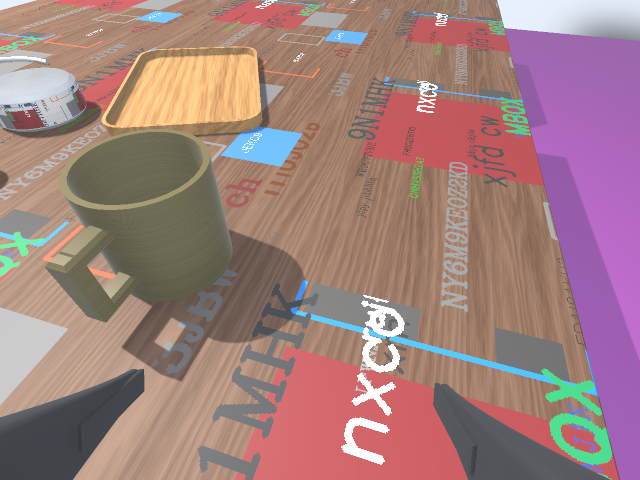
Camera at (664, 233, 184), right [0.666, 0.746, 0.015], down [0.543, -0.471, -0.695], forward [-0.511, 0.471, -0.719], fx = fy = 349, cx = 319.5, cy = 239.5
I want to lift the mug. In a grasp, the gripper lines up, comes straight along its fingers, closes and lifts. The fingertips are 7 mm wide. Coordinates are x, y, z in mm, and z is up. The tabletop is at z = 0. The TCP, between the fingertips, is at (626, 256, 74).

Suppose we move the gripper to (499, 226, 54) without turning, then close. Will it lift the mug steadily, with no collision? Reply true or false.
true

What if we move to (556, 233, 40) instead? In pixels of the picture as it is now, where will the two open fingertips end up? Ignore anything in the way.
(58, 328) and (255, 337)

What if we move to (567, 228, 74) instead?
(2, 307) and (248, 318)

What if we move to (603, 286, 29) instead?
(220, 340) and (408, 348)
